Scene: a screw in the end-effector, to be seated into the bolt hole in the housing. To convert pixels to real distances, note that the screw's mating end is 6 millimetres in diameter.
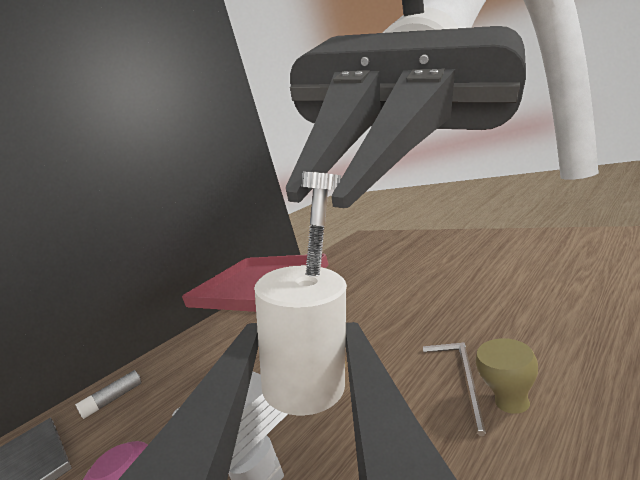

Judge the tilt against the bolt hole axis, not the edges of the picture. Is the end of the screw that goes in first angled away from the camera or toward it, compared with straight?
toward
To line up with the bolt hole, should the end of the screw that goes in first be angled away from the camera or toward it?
away
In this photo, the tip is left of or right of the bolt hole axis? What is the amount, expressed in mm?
2 mm right
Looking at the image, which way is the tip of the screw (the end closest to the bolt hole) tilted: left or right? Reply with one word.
left
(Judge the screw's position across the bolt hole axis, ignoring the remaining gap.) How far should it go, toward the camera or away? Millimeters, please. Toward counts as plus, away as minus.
-2 mm
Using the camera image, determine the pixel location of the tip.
[312, 274]
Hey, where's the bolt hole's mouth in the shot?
[306, 281]
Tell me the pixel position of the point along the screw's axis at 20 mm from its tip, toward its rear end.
[317, 223]
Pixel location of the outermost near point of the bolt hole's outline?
[306, 284]
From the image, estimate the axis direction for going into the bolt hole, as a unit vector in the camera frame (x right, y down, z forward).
[0.01, 0.95, 0.31]
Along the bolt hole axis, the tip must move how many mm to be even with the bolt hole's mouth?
4 mm
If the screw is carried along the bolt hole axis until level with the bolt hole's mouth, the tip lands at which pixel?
[312, 283]
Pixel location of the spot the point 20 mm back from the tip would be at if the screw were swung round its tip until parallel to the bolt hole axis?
[311, 225]
